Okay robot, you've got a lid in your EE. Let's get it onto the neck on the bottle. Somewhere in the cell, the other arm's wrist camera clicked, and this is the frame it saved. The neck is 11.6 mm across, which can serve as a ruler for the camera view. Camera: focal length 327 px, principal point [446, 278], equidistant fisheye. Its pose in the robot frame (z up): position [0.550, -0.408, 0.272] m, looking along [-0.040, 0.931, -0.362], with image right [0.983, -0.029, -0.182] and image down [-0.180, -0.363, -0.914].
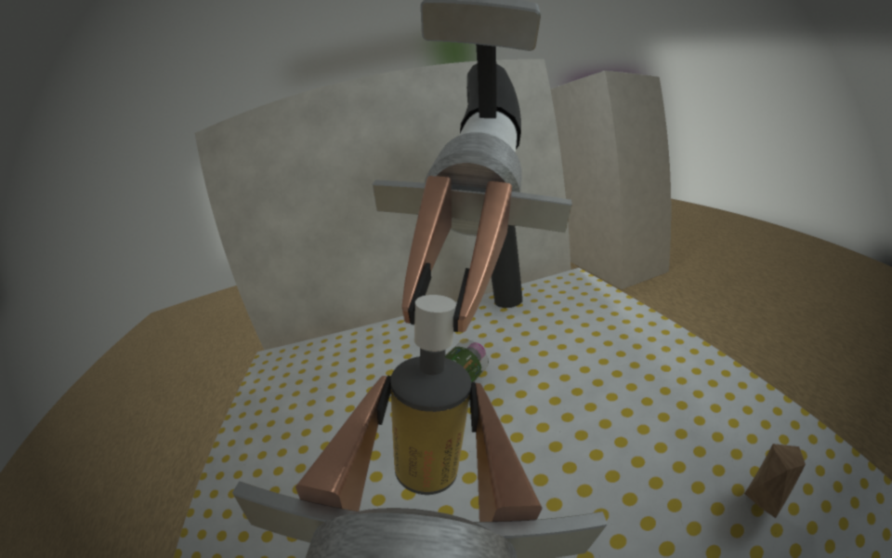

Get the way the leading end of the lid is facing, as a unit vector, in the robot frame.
[-0.25, 0.00, -0.97]
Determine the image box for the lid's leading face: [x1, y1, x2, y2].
[414, 331, 452, 351]
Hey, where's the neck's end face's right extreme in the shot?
[445, 346]
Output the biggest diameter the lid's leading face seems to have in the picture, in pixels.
38 px
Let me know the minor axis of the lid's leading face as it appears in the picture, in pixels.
20 px
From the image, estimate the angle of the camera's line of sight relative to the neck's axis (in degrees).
57 degrees
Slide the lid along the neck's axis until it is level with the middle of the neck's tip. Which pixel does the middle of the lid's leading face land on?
[431, 363]
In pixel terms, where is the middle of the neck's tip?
[433, 345]
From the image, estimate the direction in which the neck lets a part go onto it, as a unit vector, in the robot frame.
[-0.25, 0.00, -0.97]
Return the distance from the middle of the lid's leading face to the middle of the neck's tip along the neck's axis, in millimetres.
11.0 mm
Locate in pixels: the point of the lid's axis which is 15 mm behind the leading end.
[435, 307]
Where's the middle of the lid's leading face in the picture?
[433, 341]
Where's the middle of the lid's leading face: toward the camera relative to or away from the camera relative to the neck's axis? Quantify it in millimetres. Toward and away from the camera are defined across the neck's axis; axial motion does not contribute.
toward, 13.8 mm
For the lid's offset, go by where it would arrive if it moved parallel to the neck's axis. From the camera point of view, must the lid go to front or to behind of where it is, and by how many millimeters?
To behind, 13.8 mm
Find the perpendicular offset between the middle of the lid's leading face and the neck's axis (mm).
13.8 mm
